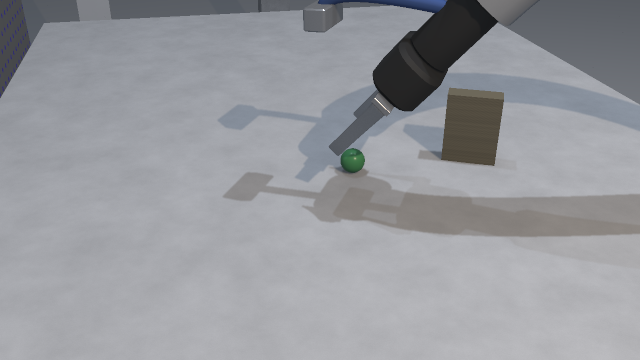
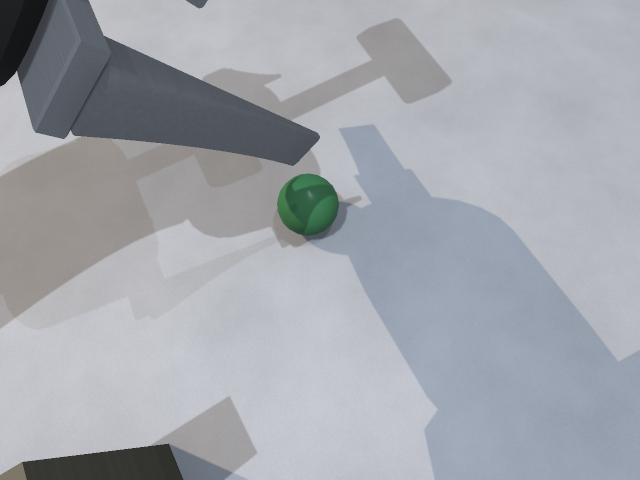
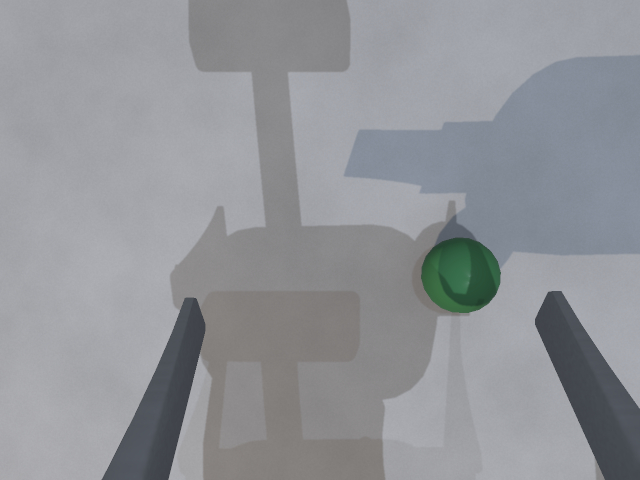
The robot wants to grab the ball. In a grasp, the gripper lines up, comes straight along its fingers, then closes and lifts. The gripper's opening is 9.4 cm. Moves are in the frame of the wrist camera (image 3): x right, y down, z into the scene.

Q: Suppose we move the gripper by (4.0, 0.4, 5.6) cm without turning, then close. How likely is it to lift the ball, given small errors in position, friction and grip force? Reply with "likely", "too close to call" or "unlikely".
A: too close to call
